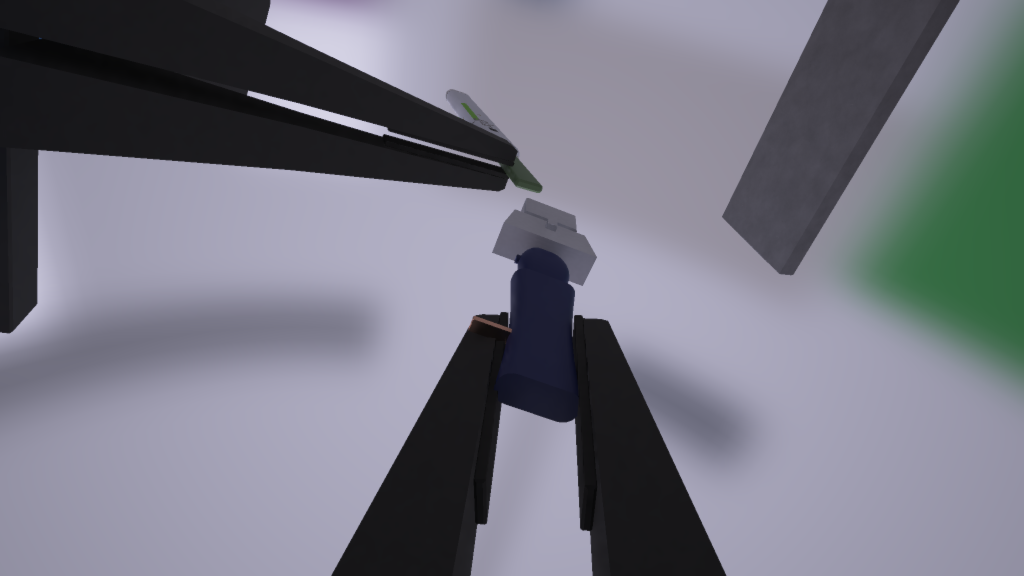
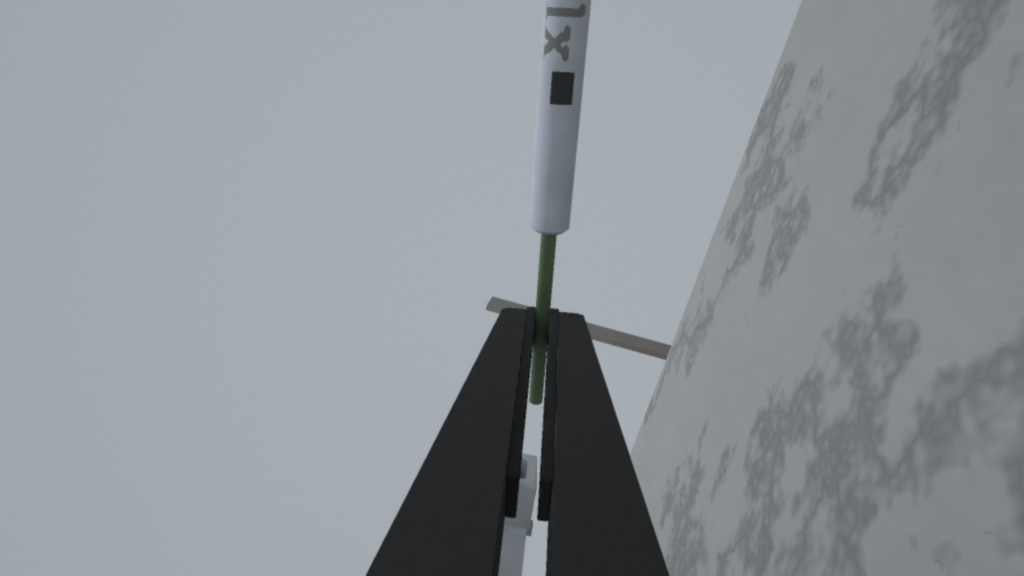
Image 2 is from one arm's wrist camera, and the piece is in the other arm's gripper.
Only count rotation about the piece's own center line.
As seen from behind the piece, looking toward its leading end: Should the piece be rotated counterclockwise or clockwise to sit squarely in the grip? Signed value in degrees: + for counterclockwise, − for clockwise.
20
